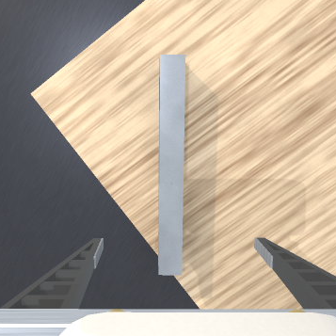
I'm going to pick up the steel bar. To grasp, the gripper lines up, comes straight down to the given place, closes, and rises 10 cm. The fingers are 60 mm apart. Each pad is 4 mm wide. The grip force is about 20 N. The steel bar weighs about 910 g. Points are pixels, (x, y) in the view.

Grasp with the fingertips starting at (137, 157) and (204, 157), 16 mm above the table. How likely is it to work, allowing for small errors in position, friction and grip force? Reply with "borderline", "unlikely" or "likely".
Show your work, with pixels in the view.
Way in: clear.
The fingers overlap it by 13 mm from their tips.
Width at the pads: 20 mm
Once gripped, the pads press on it head-on.
Weight: about 910 g
Center of mass: (170, 168), 10 mm horizontally from the middle of where it's gripped
The pads can hold that.
Answer: likely
